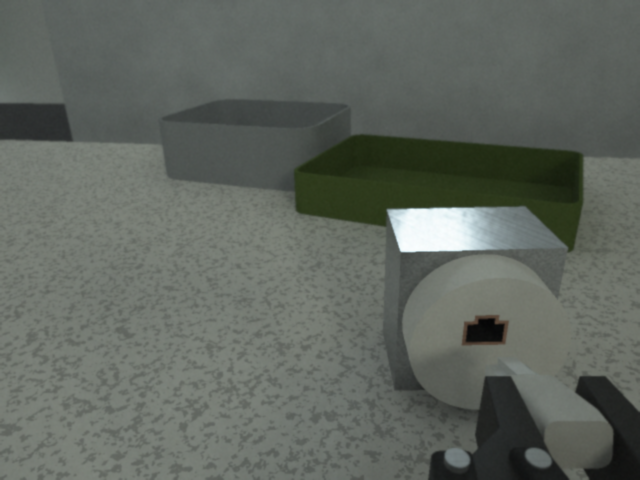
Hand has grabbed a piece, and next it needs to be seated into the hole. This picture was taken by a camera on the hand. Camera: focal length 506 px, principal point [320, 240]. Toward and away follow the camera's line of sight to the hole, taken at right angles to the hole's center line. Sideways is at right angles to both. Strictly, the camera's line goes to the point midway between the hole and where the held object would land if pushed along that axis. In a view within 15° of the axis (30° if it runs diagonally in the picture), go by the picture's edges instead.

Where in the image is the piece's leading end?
[505, 375]
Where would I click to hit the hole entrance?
[484, 333]
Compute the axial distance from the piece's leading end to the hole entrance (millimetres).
21.6 mm
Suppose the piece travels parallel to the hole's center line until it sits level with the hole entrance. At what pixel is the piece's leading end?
[483, 332]
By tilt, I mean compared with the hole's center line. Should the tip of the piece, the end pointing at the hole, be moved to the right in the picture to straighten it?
Yes
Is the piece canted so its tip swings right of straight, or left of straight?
Left
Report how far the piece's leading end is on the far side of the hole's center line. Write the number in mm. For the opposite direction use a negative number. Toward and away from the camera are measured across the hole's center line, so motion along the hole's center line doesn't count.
-0.6
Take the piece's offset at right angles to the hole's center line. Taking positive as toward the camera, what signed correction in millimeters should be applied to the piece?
-0.6 mm
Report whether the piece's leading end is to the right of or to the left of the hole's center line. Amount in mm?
left, 0.3 mm
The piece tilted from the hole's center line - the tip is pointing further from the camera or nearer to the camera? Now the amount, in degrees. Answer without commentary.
further, 18°
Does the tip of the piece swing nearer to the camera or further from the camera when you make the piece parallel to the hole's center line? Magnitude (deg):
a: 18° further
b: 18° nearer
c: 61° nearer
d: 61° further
b
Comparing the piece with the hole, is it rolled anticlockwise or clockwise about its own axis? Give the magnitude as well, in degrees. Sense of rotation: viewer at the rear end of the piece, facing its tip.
clockwise, 1°
